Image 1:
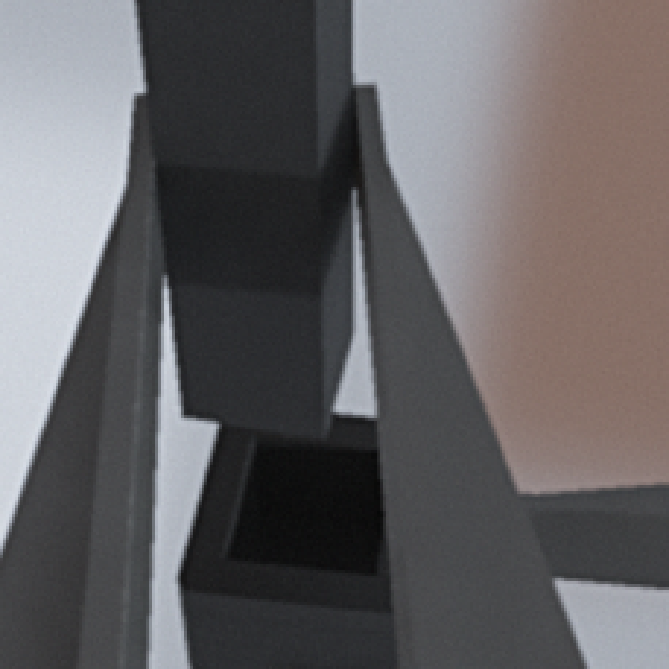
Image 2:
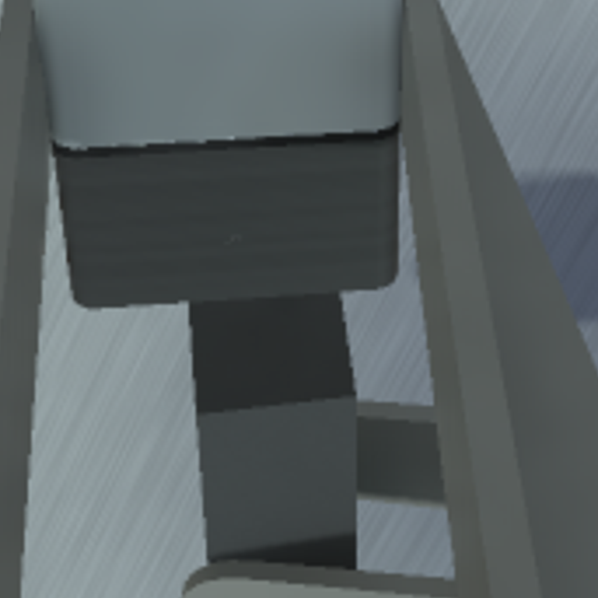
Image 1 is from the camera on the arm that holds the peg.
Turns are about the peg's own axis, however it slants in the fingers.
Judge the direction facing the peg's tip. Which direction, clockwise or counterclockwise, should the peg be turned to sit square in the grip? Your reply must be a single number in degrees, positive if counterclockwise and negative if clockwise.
-15

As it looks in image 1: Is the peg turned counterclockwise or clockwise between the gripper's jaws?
clockwise

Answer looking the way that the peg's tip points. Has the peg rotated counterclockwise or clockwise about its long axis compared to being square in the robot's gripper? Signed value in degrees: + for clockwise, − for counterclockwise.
15

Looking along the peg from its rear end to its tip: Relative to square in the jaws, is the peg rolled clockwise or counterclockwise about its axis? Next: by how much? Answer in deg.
clockwise, 15 degrees
